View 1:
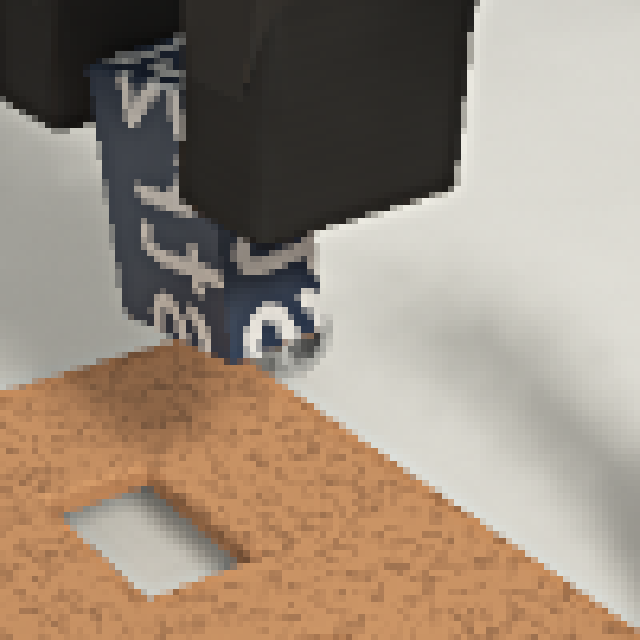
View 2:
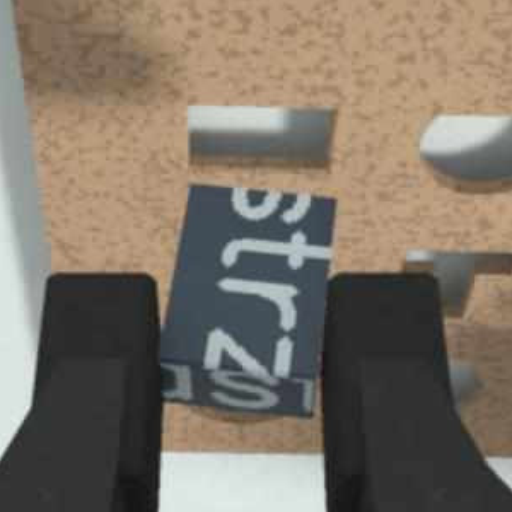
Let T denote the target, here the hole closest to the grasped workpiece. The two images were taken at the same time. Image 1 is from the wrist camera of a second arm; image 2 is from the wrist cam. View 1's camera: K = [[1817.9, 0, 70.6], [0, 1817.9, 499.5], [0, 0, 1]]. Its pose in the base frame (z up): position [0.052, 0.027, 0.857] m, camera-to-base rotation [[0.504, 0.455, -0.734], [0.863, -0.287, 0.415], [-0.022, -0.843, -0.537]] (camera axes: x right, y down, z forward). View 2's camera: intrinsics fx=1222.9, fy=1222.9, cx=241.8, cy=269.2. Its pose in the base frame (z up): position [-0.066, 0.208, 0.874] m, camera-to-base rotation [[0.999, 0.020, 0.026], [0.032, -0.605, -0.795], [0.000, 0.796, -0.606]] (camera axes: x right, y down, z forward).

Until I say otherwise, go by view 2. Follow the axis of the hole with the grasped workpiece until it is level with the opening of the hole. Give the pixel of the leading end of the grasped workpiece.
[261, 99]
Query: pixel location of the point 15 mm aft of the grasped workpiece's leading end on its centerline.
[246, 329]
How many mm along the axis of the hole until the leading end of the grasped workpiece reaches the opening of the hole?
17.6 mm
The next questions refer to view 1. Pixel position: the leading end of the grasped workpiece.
[221, 324]
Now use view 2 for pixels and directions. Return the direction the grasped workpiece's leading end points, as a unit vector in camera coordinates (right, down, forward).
[0.13, -0.83, 0.54]
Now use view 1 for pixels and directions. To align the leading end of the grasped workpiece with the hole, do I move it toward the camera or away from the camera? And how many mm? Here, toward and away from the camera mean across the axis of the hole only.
4.0 mm toward
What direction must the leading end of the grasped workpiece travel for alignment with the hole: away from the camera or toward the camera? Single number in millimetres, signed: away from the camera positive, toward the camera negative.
-4.0
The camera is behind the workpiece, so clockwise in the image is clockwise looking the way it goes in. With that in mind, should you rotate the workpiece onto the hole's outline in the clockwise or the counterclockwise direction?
Rotate it in the clockwise direction.
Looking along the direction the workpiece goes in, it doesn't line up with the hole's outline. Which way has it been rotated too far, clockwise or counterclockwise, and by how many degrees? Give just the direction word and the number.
counterclockwise 2
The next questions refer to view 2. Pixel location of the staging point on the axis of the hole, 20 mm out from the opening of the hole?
[260, 269]
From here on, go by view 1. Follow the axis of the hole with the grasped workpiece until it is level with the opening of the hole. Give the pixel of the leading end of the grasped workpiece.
[216, 501]
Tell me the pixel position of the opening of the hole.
[147, 525]
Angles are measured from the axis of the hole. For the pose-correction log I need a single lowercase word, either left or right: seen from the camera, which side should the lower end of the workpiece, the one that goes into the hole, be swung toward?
left
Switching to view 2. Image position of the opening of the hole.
[259, 141]
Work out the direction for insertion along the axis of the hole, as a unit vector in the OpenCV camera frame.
[0.00, -0.80, 0.61]
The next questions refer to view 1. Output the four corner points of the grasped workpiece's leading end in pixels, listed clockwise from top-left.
[124, 318], [210, 284], [323, 331], [233, 368]
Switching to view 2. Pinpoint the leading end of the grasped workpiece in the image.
[263, 213]
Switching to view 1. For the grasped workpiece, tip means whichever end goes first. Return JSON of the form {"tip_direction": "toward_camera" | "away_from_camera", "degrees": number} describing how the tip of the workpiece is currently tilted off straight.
{"tip_direction": "toward_camera", "degrees": 4}
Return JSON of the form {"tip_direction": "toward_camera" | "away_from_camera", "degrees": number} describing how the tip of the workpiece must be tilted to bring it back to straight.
{"tip_direction": "away_from_camera", "degrees": 4}
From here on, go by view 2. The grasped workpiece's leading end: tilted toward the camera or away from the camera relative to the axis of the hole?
toward
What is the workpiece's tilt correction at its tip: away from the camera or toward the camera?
The tip needs 4° away from the camera.
